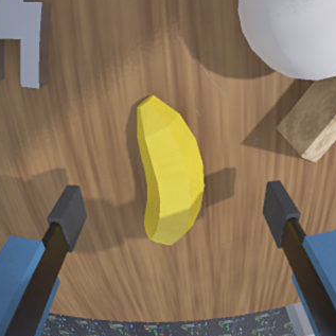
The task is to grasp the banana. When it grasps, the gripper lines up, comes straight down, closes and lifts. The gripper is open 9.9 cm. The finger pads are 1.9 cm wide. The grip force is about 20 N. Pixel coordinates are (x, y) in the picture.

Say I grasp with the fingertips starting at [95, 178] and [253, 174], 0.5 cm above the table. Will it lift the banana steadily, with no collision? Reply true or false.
true
